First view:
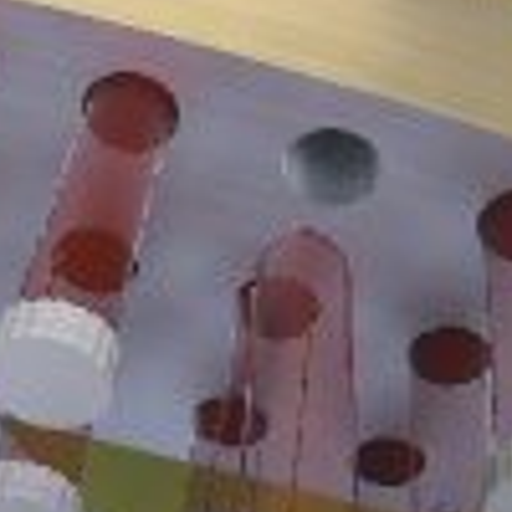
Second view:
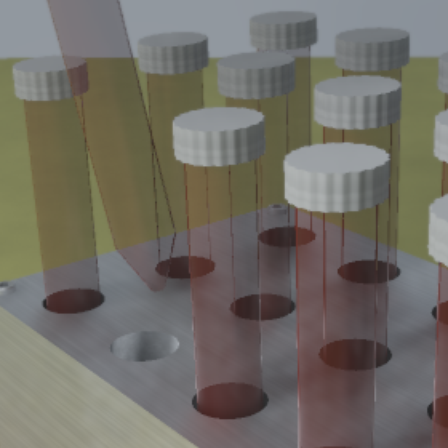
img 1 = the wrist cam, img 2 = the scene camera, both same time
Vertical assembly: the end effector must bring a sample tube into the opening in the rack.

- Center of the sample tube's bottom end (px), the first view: (303, 233)
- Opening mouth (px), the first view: (332, 168)
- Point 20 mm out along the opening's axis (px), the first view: (325, 246)
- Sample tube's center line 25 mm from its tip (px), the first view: (301, 323)
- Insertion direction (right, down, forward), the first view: [0.10, -0.77, 0.63]
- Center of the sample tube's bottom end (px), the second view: (158, 287)
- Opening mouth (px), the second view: (144, 345)
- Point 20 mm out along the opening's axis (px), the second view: (138, 265)
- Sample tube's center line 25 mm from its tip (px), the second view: (131, 187)
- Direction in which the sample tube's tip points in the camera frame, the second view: [0.23, 0.83, 0.50]
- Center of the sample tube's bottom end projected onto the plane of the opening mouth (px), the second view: (162, 346)
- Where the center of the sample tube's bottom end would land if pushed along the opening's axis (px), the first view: (309, 176)

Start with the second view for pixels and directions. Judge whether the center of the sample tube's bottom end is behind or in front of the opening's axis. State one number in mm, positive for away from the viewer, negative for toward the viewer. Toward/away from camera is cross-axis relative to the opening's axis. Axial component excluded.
-1.0

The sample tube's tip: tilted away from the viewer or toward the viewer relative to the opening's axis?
Away
